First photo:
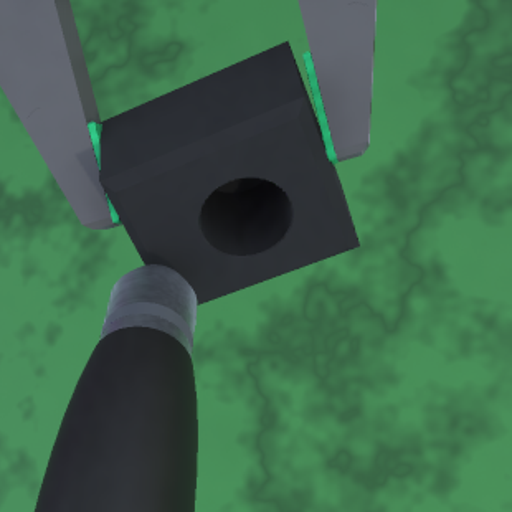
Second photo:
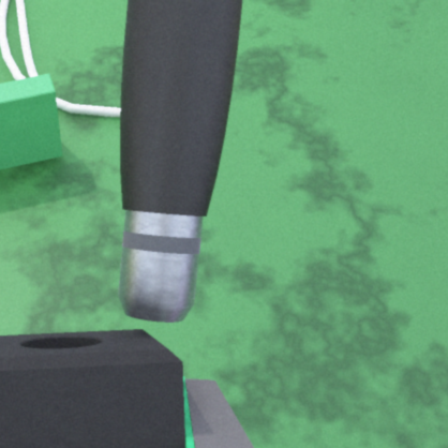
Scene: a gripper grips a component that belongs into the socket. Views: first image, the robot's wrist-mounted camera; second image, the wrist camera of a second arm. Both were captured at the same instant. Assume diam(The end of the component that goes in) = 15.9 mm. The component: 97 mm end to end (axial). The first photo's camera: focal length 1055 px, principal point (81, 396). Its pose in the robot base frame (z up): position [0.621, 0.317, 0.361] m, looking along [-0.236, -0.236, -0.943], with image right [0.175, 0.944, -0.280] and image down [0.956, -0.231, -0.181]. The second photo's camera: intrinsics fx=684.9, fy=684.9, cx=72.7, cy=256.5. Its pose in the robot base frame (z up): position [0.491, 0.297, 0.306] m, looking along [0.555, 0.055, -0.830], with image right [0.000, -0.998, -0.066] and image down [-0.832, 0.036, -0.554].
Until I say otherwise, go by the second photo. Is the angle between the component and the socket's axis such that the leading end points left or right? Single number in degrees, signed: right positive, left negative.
-7
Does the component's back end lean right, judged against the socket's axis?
yes
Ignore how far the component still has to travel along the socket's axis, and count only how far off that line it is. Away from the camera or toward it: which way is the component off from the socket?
away
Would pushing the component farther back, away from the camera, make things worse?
Yes
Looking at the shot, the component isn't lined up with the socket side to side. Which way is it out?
Right
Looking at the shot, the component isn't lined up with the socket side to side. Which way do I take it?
Left
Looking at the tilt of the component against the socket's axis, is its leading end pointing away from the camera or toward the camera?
away
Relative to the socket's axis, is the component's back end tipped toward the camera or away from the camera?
toward
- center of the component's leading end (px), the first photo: (155, 292)
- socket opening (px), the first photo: (245, 218)
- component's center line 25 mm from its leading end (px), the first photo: (139, 380)
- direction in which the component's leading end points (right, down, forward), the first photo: [0.16, -0.65, 0.74]
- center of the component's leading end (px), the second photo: (154, 316)
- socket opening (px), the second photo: (61, 341)
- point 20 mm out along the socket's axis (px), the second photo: (57, 241)
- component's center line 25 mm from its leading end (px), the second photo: (165, 196)
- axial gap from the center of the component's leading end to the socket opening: 3.6 mm
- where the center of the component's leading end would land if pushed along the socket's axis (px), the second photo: (154, 333)
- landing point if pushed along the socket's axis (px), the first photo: (154, 280)
